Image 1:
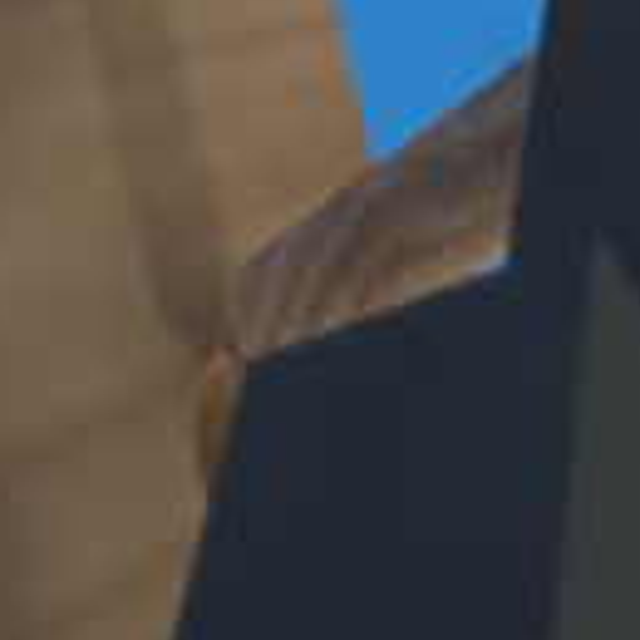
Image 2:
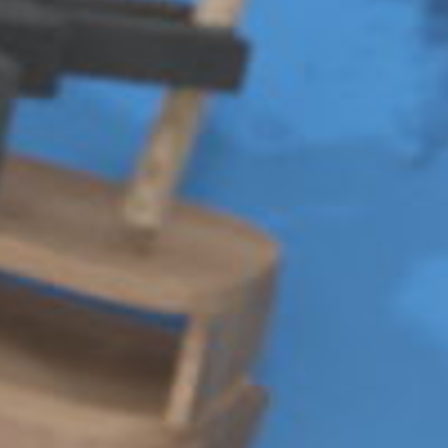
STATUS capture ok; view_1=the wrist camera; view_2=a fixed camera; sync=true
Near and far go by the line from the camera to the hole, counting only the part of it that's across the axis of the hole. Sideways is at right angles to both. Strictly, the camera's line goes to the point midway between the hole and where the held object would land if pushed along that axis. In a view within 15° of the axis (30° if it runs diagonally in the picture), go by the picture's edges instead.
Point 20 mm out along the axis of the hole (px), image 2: (160, 129)
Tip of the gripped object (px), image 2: (135, 229)

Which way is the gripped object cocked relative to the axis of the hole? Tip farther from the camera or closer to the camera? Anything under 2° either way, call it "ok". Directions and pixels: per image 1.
Closer
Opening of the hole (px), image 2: (132, 248)
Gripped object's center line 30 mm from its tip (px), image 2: (202, 56)

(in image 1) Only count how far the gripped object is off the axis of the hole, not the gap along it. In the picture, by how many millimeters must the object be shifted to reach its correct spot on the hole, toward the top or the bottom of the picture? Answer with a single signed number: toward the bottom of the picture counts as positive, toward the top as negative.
+4.1 mm

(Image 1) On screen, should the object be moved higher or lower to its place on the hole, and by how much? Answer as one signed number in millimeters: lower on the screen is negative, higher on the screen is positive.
-4.1 mm
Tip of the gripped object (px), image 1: (250, 348)
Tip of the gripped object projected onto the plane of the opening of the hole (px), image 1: (217, 360)
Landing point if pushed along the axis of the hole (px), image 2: (133, 241)
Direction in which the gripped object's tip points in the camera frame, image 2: [-0.35, 0.92, -0.16]
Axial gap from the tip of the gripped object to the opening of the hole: 1.9 mm
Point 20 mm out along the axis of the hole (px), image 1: (603, 316)

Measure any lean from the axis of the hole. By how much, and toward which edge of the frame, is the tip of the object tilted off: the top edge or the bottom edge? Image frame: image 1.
15.1° toward the bottom edge
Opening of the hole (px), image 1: (248, 445)

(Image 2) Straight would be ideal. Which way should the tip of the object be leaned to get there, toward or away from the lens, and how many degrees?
Away from the lens, 13.3°

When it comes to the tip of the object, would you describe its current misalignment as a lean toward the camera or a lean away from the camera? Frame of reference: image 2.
Toward
